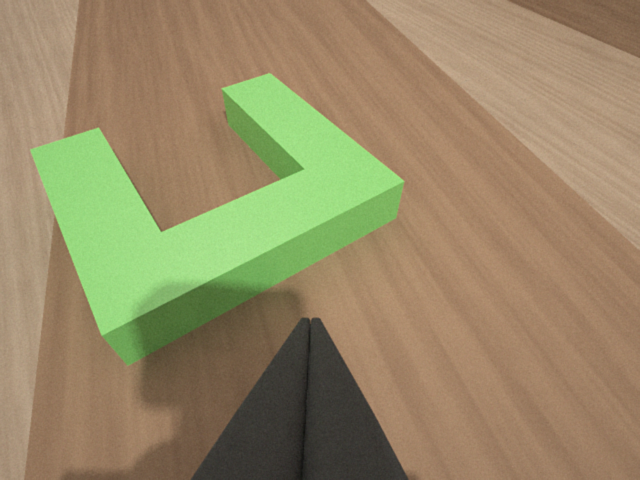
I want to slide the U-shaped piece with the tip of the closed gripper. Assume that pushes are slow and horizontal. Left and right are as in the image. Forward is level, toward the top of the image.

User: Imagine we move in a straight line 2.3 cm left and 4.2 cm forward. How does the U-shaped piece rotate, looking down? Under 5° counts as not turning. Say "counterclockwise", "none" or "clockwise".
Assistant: none

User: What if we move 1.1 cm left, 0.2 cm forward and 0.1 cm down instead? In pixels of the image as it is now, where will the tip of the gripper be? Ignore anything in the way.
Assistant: (274, 325)

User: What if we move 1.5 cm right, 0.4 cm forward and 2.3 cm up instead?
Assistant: (366, 278)

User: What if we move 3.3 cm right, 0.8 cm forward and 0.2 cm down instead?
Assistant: (412, 312)

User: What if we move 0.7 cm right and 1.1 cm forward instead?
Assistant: (333, 300)

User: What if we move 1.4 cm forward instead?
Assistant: (310, 293)

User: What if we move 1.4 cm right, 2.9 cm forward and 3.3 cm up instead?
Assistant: (358, 189)
